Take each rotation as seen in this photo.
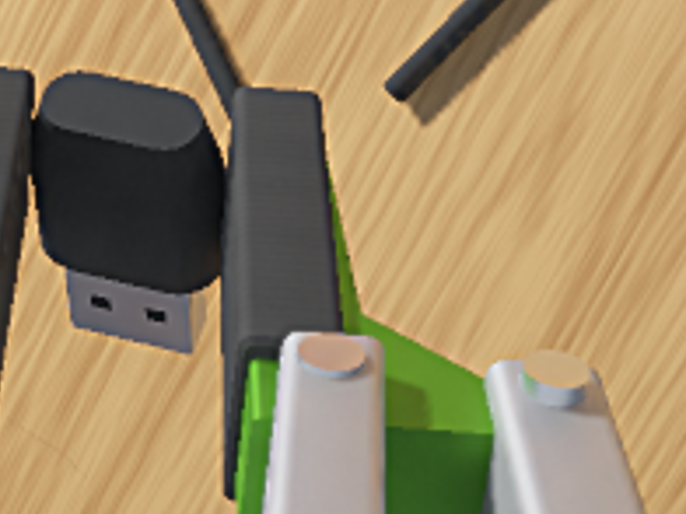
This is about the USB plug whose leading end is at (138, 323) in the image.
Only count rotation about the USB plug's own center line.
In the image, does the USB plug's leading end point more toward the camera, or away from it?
away
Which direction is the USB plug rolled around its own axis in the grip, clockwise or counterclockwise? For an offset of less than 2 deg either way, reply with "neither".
clockwise
